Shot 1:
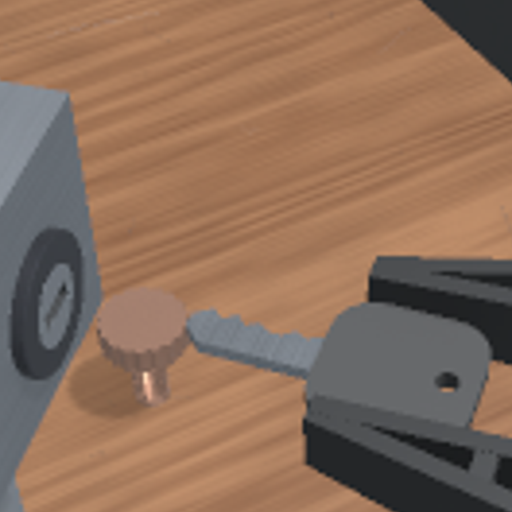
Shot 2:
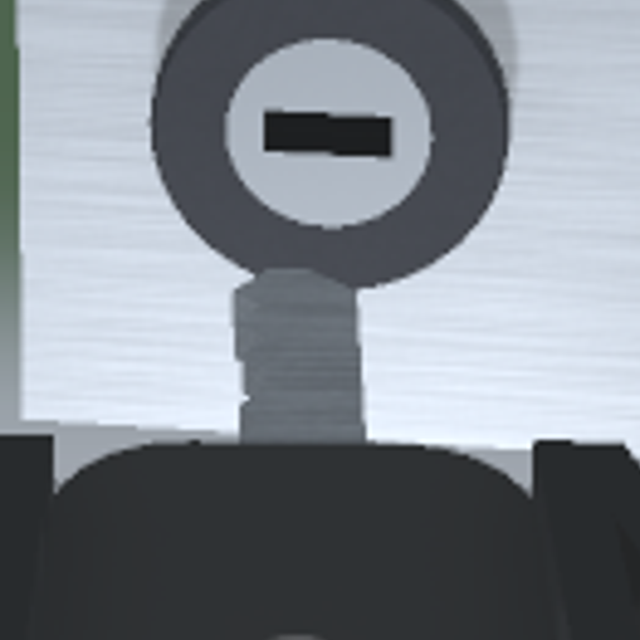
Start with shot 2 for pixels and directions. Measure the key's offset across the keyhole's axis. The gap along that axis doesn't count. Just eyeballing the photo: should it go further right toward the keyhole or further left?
It should go further right.

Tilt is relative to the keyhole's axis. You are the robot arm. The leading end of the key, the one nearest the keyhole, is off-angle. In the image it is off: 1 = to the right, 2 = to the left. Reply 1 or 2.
2

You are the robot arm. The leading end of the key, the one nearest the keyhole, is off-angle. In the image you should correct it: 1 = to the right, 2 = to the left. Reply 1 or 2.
1
